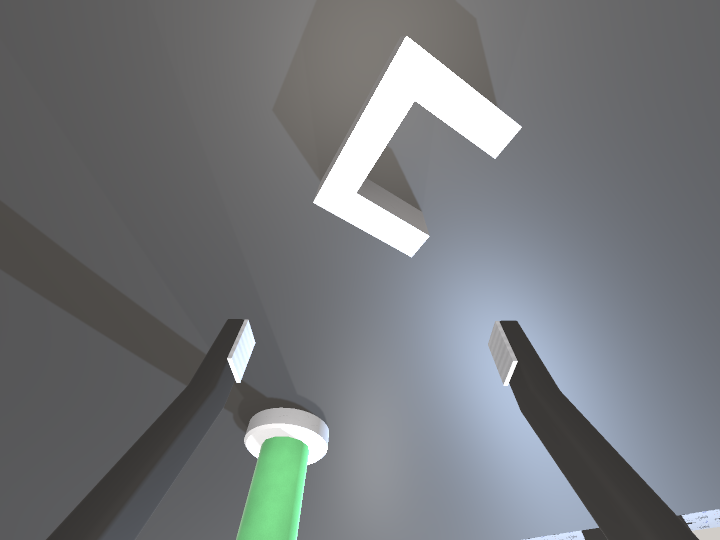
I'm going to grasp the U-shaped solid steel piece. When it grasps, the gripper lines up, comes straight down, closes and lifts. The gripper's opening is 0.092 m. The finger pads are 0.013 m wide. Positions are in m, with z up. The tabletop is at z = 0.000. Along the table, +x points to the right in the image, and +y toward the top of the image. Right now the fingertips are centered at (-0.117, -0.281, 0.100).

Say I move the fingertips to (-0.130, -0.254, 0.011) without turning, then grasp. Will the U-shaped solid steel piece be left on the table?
No.

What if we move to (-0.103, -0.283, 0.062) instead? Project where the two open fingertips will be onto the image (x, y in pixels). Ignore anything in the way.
(305, 276) and (494, 276)

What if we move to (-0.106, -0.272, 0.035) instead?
(306, 231) and (478, 230)

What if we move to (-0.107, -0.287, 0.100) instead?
(281, 341) and (514, 343)

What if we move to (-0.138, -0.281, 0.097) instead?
(203, 324) and (436, 325)
